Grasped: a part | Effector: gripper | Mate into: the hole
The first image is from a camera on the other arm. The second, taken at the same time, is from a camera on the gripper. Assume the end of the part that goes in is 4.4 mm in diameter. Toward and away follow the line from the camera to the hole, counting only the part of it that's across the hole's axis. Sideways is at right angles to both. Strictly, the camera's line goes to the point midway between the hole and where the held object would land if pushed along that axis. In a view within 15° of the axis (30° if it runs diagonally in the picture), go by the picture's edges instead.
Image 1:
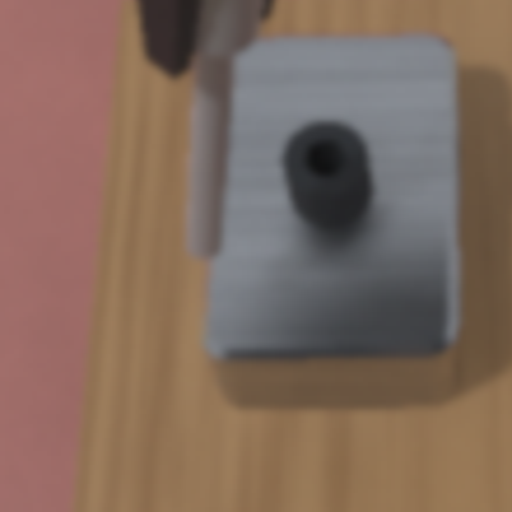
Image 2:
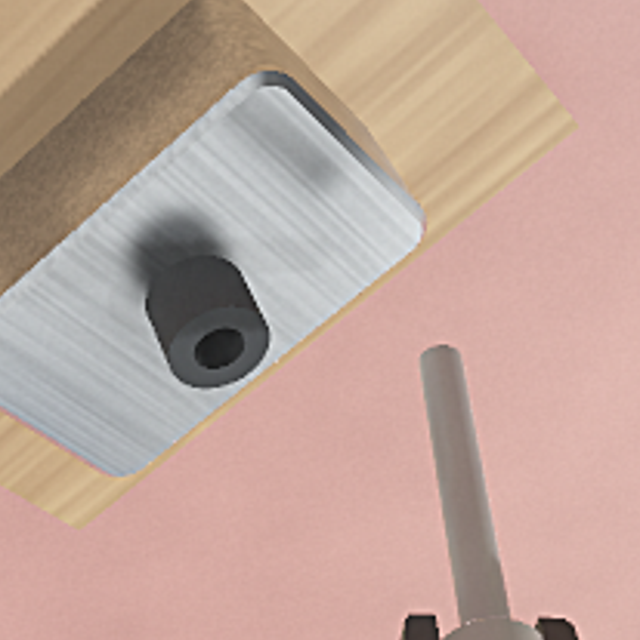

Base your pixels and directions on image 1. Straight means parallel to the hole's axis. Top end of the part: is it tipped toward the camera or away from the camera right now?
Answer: away

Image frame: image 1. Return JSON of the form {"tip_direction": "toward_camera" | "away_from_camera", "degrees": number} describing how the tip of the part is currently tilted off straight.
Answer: {"tip_direction": "toward_camera", "degrees": 10}

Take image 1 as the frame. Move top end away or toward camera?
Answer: toward

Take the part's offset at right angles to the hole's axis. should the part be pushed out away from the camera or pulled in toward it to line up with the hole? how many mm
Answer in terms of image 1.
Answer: pushed out away from the camera, 12.1 mm

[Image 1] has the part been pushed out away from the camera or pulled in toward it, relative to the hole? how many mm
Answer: pulled in toward the camera, 12.1 mm

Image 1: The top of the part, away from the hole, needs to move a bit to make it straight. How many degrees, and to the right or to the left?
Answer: 13° to the left

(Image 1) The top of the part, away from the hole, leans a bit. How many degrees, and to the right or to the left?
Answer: 13° to the right

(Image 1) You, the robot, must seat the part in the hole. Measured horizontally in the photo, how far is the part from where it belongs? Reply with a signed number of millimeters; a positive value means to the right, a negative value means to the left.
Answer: -16.7 mm

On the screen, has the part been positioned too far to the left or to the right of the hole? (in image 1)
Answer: It has been positioned too far to the left.

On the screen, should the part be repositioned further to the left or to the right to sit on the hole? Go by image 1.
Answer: It should be repositioned further to the right.
